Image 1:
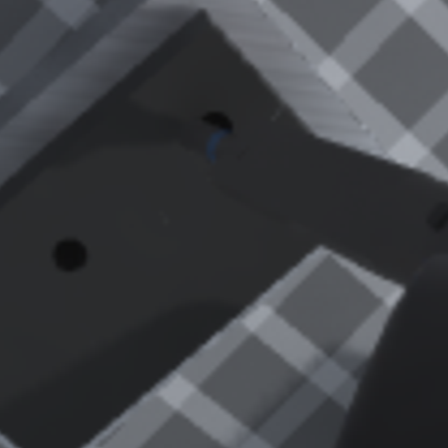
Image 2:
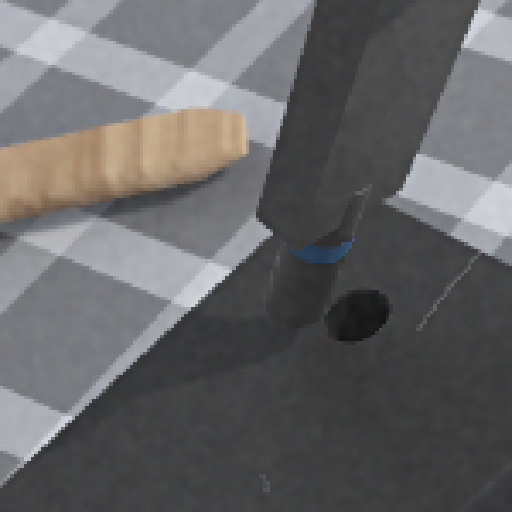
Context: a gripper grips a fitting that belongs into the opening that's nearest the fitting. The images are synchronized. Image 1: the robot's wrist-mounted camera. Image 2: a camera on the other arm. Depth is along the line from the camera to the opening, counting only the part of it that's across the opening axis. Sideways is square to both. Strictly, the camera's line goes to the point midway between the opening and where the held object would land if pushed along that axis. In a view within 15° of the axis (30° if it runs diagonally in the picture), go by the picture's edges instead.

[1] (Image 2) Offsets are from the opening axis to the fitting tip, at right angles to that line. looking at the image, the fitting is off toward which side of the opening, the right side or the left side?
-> the left side
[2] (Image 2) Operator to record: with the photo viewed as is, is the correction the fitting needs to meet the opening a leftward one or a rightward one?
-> Rightward
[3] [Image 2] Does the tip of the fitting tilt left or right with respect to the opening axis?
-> left
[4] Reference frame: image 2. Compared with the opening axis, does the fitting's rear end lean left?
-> no
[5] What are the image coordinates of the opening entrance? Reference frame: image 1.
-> (215, 129)
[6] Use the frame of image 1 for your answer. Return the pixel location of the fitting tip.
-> (190, 134)
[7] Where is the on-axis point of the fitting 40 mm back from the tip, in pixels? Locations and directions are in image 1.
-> (403, 225)
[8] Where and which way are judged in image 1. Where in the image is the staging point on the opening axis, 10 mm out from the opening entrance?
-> (223, 150)
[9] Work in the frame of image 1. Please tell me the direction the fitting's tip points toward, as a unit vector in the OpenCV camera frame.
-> [-0.65, -0.28, 0.70]
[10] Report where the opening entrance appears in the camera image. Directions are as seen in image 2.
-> (355, 315)
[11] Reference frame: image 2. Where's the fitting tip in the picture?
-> (294, 304)
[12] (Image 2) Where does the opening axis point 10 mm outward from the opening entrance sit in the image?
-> (312, 222)
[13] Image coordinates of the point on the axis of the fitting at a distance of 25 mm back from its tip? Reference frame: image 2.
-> (387, 40)
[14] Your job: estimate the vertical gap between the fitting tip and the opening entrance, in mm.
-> 3 mm
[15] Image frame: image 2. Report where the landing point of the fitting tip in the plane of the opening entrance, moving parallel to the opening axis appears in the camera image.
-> (305, 327)
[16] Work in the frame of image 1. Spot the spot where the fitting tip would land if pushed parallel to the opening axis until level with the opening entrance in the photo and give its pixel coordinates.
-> (188, 128)
